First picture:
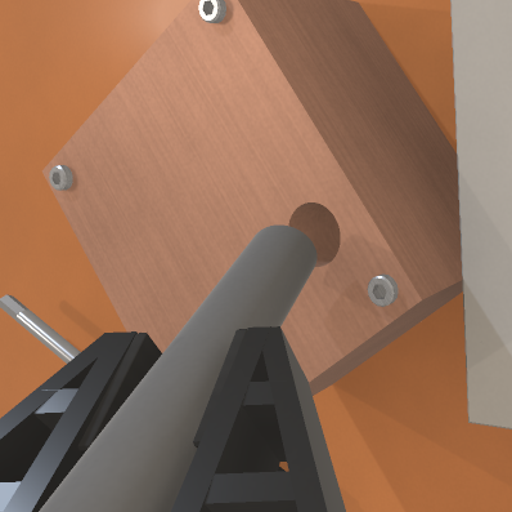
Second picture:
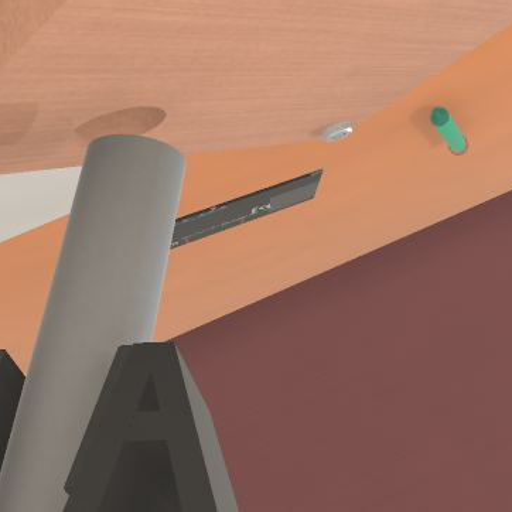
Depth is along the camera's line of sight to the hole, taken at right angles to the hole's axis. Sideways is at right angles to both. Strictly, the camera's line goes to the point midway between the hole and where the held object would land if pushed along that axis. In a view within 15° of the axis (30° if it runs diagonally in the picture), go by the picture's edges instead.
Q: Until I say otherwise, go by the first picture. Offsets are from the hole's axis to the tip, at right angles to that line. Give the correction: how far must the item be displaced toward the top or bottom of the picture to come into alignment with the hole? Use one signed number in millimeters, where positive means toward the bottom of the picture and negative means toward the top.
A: -1.9 mm

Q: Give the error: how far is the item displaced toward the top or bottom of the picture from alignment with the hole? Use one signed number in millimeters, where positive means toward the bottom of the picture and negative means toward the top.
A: +1.9 mm

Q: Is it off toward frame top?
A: No

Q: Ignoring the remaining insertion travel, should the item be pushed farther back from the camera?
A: No.

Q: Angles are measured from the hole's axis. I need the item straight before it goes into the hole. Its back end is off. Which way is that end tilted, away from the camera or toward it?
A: Toward the camera.

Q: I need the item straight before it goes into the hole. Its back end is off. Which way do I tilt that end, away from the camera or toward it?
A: Away from the camera.

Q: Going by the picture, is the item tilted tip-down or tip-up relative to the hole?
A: tip-up

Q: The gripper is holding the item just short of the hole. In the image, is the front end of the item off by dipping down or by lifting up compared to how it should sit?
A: up

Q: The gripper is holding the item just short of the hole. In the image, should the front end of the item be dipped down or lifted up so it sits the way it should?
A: down
